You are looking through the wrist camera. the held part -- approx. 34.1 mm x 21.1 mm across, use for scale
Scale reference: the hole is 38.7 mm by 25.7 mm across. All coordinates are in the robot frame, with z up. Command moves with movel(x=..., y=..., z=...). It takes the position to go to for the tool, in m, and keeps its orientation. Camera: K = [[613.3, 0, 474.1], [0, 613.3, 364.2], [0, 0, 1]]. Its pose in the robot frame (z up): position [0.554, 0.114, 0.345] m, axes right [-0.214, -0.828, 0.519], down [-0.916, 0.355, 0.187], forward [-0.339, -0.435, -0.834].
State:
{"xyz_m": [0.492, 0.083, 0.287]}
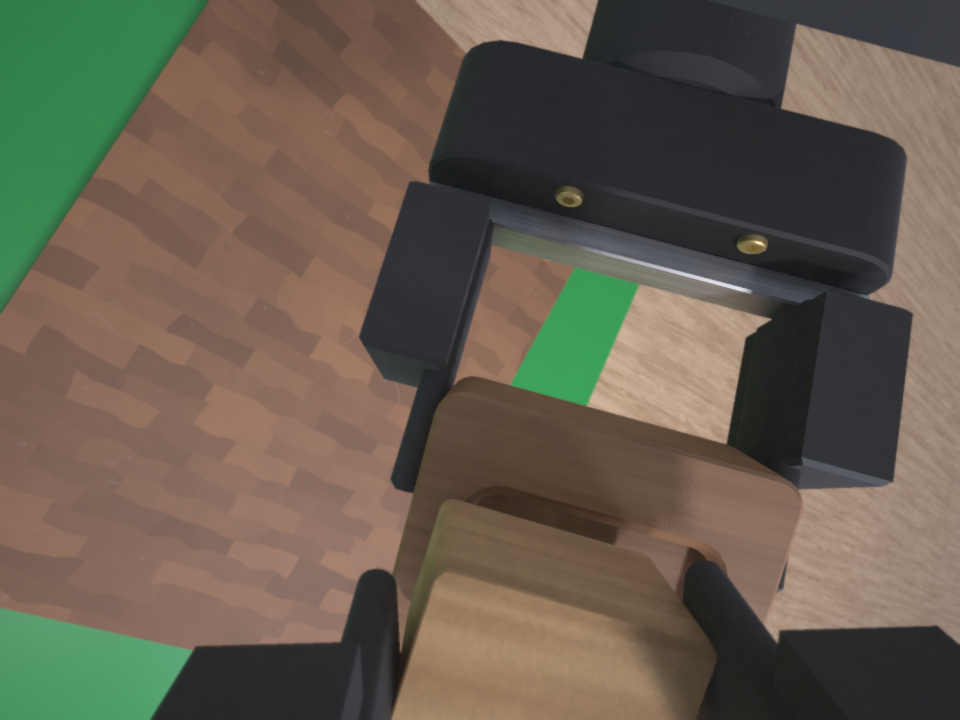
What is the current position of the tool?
[0.492, 0.083, 0.287]
